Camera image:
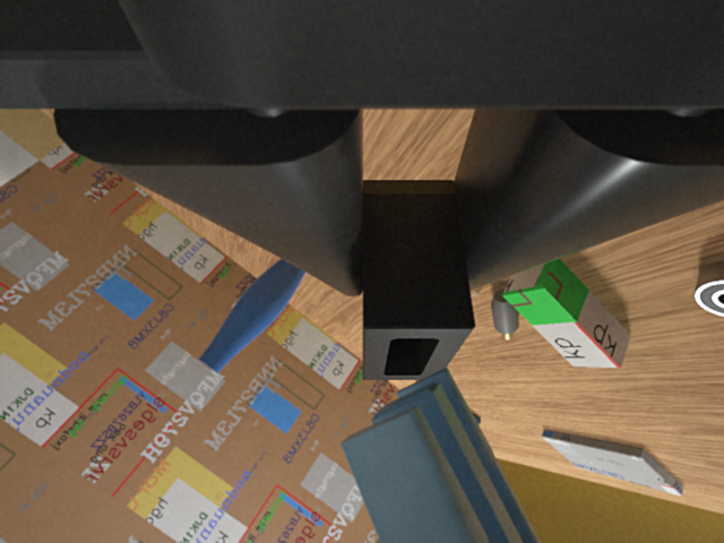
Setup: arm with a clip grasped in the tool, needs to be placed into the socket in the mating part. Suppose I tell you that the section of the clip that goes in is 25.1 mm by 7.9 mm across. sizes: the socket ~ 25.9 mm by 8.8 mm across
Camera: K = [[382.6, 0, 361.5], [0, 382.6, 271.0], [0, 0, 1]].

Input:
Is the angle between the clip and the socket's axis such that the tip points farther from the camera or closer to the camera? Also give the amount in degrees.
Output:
Closer, 18°
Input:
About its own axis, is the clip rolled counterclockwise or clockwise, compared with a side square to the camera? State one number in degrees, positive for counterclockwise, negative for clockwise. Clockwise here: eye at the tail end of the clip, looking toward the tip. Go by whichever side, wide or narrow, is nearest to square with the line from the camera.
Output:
19
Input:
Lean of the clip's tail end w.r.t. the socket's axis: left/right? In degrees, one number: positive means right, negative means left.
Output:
24
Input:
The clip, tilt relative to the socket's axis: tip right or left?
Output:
Left
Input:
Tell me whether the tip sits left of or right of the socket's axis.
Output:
Left
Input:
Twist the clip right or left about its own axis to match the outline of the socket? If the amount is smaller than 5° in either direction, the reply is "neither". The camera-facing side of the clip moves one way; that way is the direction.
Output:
Right
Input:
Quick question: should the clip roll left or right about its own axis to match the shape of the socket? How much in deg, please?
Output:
Right, 26°
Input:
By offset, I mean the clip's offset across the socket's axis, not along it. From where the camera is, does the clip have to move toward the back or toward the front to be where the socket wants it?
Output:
back
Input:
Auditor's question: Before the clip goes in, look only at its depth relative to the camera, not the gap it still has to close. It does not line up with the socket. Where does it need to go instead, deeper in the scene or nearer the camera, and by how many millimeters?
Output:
Deeper in the scene, 30.7 mm
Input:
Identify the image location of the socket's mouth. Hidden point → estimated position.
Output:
(407, 359)
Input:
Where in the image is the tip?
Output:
(404, 397)
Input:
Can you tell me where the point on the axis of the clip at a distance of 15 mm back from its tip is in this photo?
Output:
(469, 528)
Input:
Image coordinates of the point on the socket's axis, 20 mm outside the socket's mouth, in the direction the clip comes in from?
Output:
(414, 470)
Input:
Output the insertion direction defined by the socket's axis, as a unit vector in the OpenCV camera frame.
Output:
[0.00, -0.87, 0.49]
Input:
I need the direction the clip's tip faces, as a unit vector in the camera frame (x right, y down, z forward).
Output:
[-0.44, -0.87, 0.22]
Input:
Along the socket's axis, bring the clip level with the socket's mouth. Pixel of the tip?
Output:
(399, 294)
